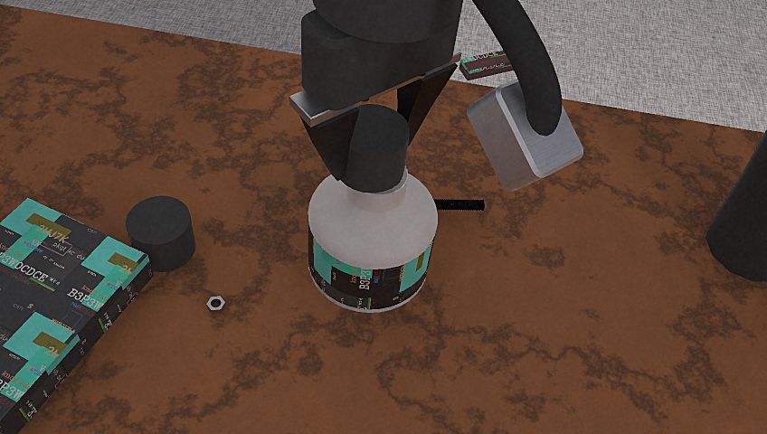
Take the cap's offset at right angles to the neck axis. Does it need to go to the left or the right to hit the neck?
right
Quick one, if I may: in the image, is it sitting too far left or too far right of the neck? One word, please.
left
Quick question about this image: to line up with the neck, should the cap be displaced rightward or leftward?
It should be displaced rightward.
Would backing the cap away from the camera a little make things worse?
No
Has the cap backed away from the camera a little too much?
No
